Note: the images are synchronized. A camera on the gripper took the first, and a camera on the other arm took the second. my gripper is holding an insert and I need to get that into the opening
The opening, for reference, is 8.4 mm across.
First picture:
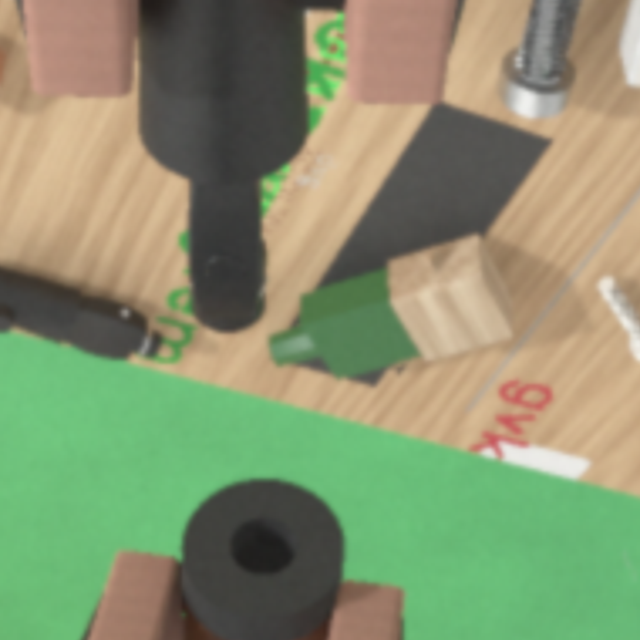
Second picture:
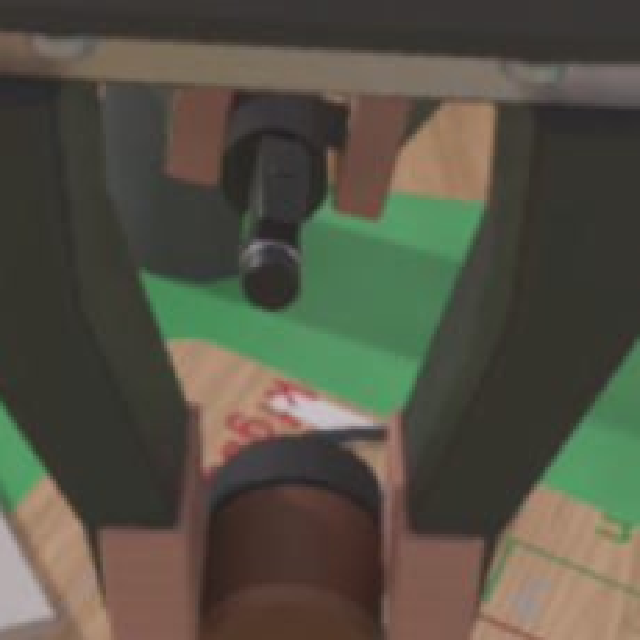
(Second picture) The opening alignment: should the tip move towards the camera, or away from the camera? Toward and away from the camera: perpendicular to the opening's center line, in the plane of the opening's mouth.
towards
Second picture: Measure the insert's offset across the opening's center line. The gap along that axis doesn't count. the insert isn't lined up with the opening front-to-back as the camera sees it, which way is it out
back, away from the camera
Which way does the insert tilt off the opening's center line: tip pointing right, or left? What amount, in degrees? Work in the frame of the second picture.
right, 1.2 deg
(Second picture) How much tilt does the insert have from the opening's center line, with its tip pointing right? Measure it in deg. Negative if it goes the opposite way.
1.2
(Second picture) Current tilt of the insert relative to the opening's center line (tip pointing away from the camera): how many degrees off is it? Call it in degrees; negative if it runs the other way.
-0.6
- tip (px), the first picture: [228, 305]
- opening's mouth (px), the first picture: [263, 545]
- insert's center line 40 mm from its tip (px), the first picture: [222, 16]
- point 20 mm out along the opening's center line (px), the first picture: [267, 452]
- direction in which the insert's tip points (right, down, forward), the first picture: [-0.07, 0.69, 0.72]
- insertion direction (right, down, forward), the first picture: [-0.09, 0.68, 0.73]
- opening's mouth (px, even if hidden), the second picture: [297, 500]
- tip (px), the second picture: [270, 287]
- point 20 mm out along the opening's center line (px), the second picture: [302, 389]
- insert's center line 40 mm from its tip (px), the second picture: [276, 131]
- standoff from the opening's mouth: 43.1 mm
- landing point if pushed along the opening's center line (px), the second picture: [254, 509]
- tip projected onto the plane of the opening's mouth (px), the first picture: [226, 528]
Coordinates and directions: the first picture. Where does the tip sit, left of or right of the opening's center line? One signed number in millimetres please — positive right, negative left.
-4.7
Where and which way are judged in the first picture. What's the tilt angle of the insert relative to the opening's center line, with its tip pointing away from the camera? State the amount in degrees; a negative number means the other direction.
-0.7
